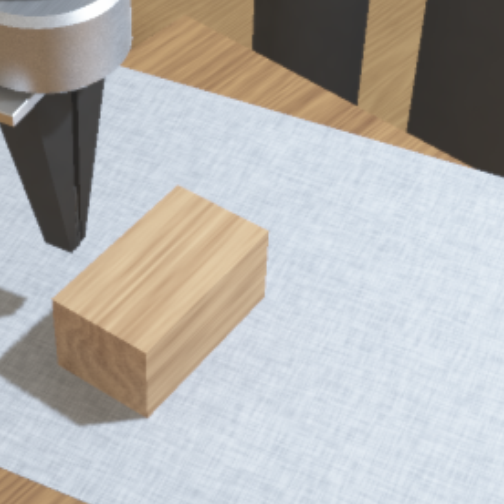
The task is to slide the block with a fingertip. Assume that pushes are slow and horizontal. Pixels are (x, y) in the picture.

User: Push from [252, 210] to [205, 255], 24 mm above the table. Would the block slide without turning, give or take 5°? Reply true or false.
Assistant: true
